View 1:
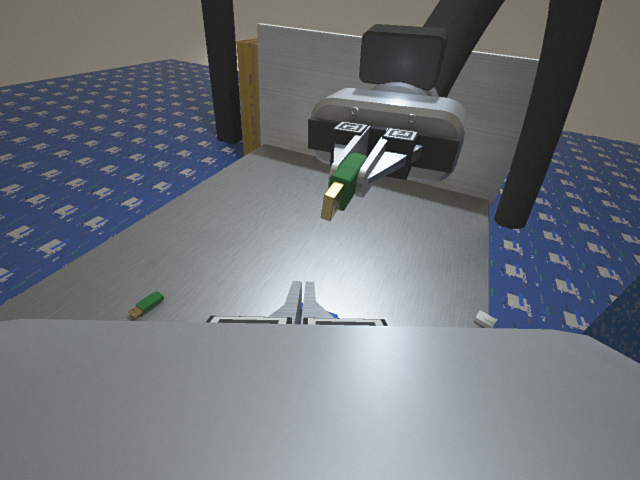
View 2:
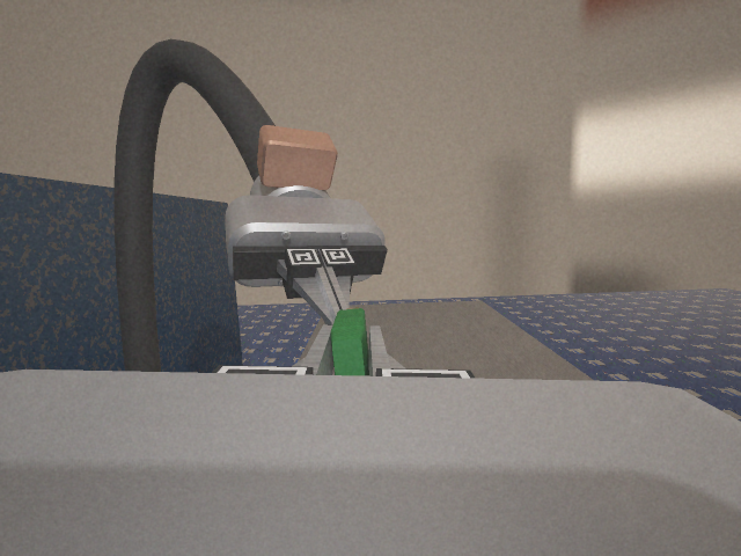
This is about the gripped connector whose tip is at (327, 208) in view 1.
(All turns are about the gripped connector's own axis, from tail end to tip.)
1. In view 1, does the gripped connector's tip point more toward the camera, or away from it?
toward
